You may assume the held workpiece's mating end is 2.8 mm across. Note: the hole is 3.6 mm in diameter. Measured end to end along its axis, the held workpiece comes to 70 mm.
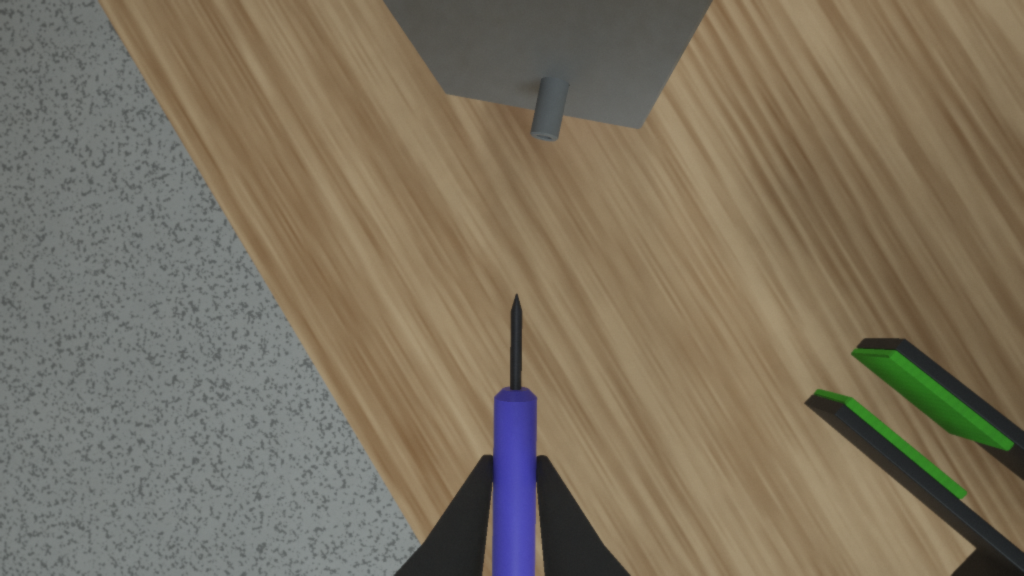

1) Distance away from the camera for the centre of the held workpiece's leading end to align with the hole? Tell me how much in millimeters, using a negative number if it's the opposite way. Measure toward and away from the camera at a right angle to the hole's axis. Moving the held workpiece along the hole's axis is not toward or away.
0.0

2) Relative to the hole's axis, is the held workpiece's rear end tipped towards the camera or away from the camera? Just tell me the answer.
towards

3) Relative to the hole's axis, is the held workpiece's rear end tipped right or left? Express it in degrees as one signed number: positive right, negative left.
11
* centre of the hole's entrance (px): [543, 137]
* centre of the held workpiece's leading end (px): [516, 293]
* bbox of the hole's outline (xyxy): [536, 135, 551, 140]
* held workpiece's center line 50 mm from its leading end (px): [514, 504]
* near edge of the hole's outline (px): [544, 136]
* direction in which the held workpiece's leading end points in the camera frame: [0.01, -1.00, -0.01]
